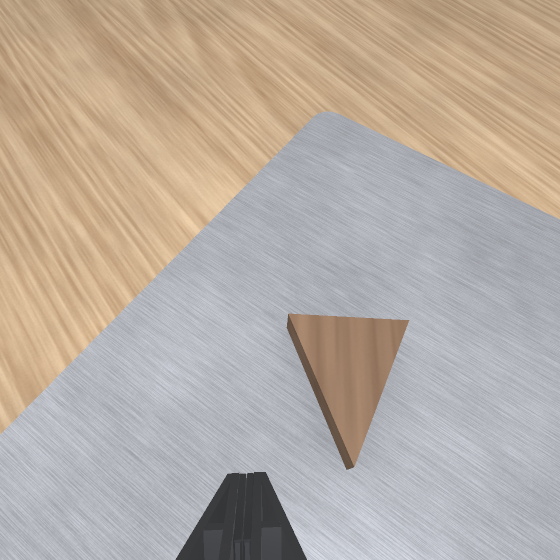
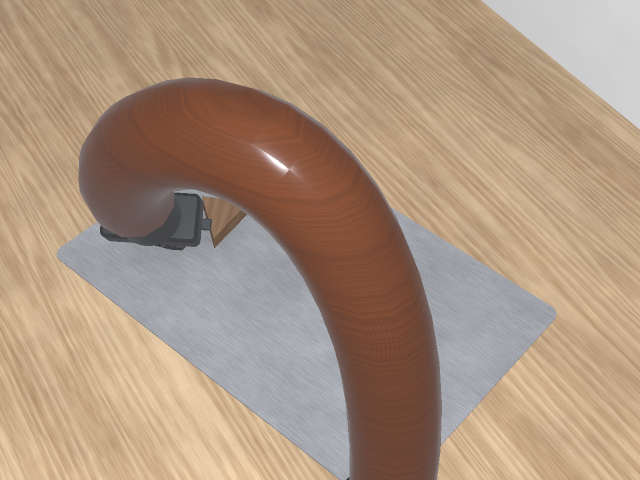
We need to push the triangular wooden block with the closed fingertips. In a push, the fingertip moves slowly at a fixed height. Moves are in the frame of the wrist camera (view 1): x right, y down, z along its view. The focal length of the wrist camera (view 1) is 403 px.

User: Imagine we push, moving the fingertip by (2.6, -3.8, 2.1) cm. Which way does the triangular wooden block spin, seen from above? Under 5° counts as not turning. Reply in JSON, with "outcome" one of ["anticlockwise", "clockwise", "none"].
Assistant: {"outcome": "clockwise"}
